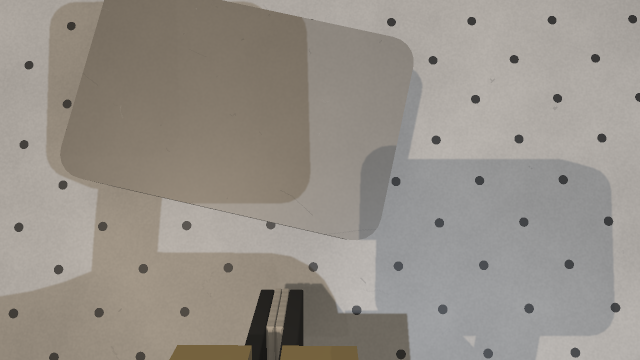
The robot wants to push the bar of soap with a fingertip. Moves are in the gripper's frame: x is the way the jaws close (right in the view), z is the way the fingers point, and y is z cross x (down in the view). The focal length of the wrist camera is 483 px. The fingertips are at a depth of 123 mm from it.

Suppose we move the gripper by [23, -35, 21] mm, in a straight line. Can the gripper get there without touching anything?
No

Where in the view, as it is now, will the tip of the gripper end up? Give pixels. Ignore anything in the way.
[370, 177]

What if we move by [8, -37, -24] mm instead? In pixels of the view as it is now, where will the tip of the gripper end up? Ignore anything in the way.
[313, 210]
